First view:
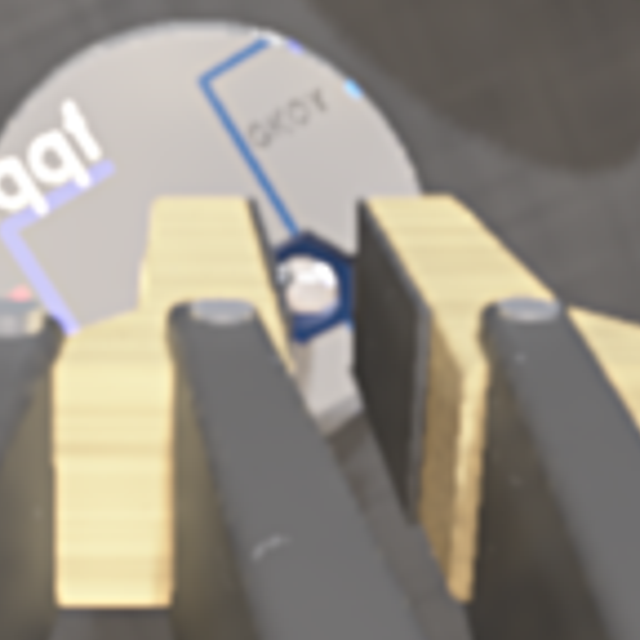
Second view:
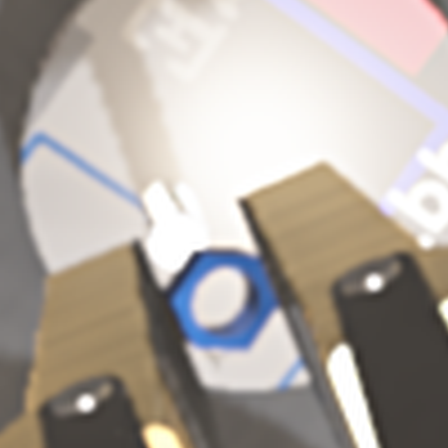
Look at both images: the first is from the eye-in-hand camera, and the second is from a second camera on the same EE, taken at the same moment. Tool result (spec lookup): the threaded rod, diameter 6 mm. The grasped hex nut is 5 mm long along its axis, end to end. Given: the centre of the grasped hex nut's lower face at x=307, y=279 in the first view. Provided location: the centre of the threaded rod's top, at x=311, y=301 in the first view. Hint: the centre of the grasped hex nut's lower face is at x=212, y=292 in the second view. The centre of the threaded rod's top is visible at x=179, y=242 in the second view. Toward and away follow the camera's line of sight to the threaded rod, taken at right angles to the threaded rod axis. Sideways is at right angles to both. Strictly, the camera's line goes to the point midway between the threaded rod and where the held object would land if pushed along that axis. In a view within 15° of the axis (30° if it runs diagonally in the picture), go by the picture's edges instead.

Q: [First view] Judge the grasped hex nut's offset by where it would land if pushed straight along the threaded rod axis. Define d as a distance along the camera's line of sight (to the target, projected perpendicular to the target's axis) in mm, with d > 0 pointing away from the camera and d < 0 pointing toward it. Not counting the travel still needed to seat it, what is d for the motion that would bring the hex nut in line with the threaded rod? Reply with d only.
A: 5

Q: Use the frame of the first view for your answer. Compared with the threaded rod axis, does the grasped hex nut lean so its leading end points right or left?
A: Right

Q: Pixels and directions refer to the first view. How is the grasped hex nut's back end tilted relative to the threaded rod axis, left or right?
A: Left
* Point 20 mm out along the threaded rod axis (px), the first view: x=333, y=361
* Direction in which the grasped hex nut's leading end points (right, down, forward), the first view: [0.20, -0.25, 0.95]
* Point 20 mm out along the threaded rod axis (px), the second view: x=195, y=295
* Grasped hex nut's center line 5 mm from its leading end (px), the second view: x=227, y=302
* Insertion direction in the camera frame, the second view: [0.00, -0.26, 0.96]
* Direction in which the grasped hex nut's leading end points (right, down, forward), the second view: [-0.19, -0.19, 0.96]
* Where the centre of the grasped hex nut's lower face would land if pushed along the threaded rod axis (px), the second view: x=206, y=274
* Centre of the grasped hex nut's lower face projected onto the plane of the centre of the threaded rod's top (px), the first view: x=300, y=261
